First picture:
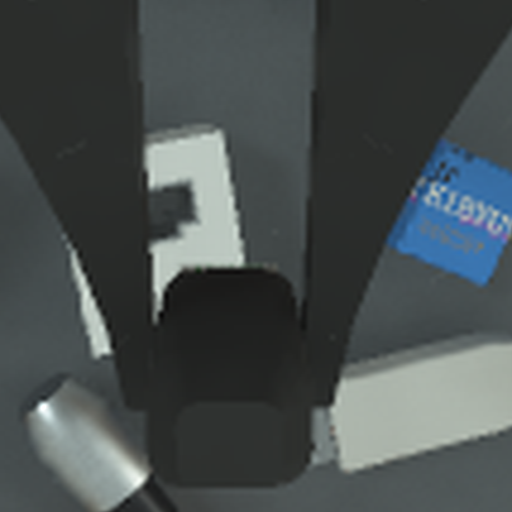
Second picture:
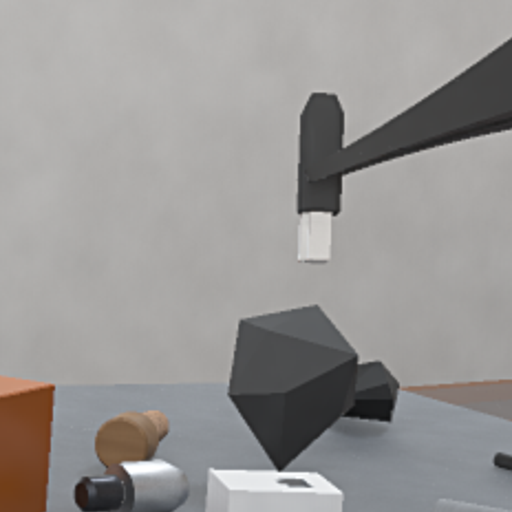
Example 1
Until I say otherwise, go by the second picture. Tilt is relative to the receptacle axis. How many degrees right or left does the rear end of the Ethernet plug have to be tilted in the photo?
3° right.

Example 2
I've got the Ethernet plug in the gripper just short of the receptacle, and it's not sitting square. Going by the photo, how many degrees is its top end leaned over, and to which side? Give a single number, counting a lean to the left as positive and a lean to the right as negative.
3°

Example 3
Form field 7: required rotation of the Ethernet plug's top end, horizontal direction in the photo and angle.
Right, 3°

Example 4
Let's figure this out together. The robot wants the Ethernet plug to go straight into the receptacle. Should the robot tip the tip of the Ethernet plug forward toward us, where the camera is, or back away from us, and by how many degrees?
Back away from us, 10 degrees.

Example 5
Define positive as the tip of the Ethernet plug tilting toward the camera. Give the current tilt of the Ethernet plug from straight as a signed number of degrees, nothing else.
10
